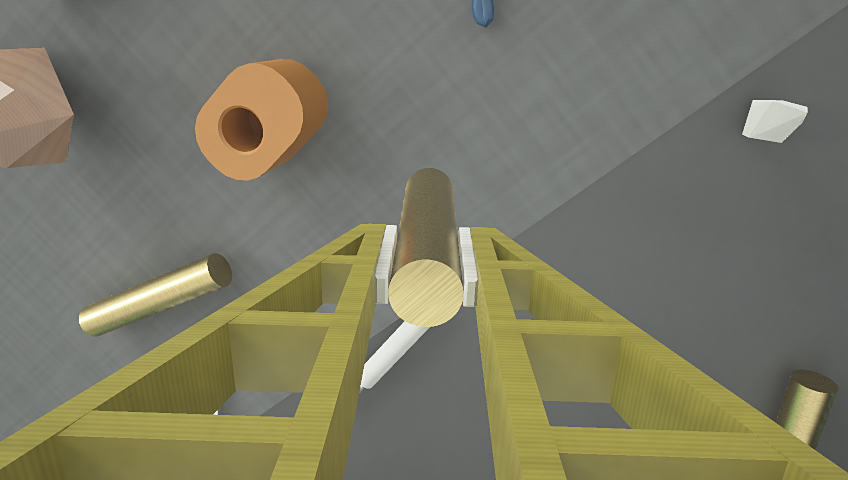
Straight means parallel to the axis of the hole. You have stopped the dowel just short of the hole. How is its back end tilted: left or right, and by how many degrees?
Right, 8.6°
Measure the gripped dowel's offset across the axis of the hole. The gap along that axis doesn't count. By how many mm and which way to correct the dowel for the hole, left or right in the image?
55.1 mm left
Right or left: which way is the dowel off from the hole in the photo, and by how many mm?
Right, 55.1 mm
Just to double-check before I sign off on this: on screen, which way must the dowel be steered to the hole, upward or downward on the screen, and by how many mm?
Upward, 12.5 mm
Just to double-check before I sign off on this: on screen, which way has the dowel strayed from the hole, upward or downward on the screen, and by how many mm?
Downward, 12.5 mm
